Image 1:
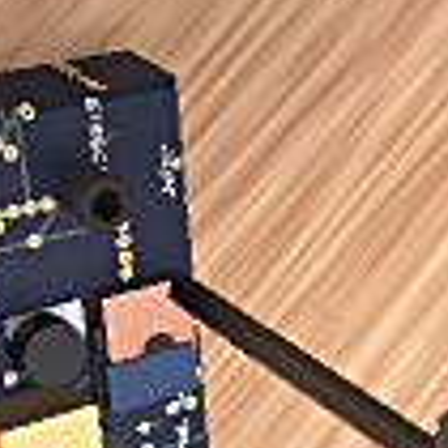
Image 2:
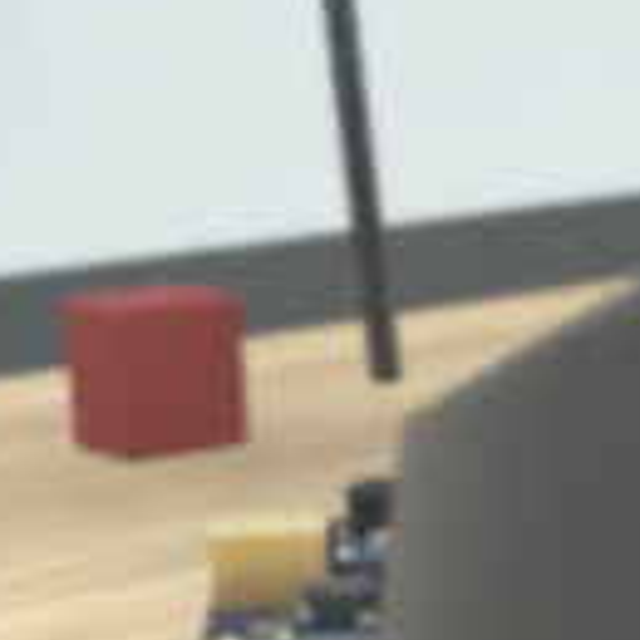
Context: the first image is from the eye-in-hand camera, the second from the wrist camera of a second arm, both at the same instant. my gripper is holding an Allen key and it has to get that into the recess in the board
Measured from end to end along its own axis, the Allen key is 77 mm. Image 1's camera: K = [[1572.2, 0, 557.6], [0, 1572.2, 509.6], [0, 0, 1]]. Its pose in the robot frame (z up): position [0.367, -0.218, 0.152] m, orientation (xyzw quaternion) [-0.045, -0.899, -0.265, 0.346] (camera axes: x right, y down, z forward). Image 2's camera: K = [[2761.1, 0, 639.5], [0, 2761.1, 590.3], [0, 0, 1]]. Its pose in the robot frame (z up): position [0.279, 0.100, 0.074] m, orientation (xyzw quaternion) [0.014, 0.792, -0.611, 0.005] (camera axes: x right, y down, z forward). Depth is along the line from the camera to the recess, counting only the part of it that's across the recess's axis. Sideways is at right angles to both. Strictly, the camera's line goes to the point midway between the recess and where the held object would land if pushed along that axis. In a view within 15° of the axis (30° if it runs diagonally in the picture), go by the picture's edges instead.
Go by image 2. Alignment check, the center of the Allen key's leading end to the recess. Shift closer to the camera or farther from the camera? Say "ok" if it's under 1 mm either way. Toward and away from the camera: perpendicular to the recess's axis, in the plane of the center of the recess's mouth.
farther

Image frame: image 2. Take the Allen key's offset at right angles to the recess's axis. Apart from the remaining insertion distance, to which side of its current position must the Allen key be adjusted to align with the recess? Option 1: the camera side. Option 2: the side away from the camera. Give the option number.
2

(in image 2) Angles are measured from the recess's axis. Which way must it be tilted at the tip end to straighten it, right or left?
left

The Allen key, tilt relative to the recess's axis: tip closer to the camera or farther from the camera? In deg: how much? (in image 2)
6 deg closer

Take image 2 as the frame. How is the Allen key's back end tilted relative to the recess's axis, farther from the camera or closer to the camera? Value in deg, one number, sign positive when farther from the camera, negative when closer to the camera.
6
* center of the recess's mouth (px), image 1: (106, 205)
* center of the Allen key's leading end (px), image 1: (181, 290)
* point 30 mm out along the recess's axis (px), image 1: (273, 320)
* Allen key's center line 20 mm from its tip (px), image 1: (279, 356)
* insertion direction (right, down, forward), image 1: [-0.65, -0.44, 0.62]
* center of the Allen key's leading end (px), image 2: (387, 383)
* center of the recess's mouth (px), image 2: (375, 483)
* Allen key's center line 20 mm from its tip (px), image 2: (360, 170)
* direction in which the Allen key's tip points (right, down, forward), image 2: [0.11, 0.98, 0.16]
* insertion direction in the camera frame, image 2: [0.02, 0.97, 0.25]
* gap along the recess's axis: 11 mm
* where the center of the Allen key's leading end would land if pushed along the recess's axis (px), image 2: (392, 494)
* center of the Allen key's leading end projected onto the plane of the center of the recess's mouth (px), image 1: (127, 251)

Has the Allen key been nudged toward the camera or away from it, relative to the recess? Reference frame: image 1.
Away from it

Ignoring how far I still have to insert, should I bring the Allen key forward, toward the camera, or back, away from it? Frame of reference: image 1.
I should bring it forward.

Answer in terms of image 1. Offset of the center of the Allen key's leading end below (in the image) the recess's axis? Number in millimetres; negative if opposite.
2

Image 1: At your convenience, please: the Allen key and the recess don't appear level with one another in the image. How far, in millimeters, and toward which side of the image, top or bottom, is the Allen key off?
Toward the bottom, 2 mm
